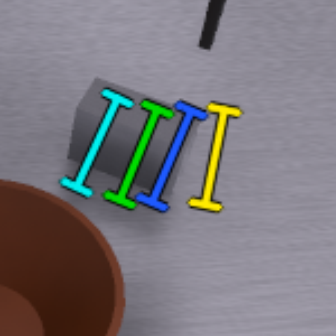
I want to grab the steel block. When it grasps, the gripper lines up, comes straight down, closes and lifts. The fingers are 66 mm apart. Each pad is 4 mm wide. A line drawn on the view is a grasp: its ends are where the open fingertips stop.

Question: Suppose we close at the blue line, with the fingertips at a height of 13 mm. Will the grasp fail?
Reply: No.
